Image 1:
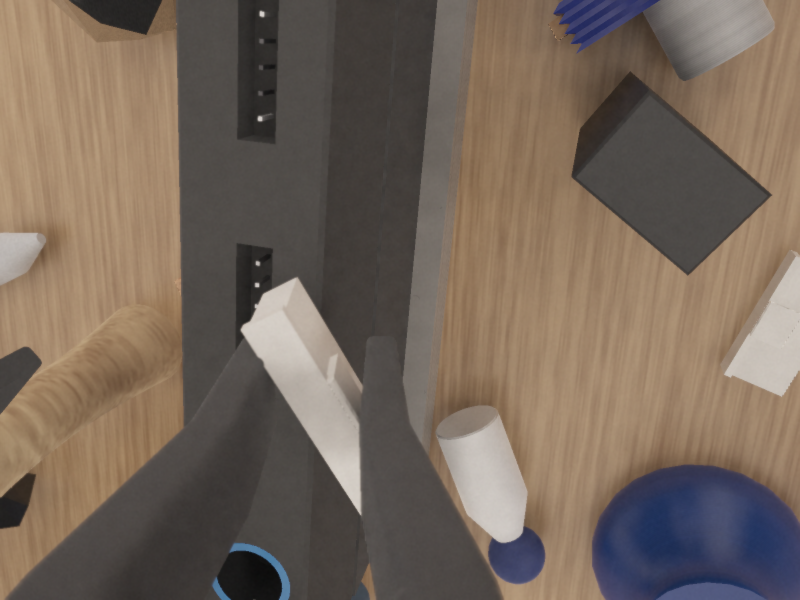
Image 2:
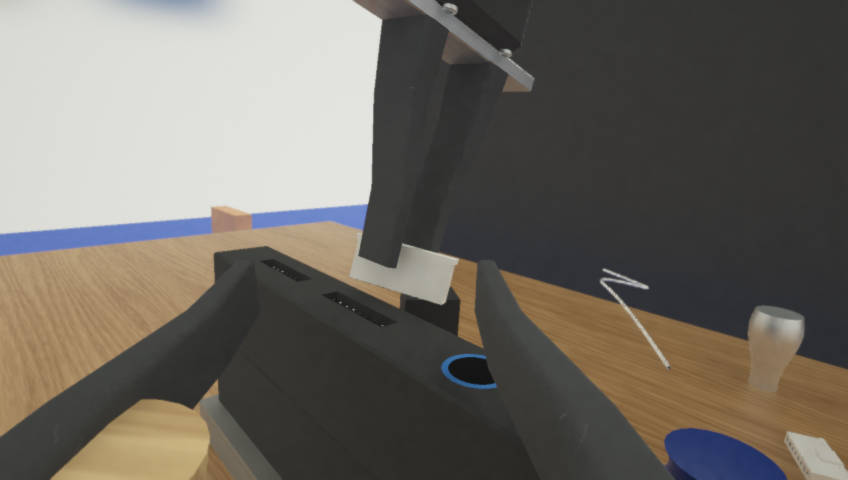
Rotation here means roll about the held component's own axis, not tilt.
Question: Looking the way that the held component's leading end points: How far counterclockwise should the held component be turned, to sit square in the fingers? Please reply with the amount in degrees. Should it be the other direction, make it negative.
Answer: -27
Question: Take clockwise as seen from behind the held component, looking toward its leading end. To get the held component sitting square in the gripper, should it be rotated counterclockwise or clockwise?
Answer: Clockwise
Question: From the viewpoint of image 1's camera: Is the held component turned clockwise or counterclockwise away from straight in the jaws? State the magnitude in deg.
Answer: Counterclockwise, 27°
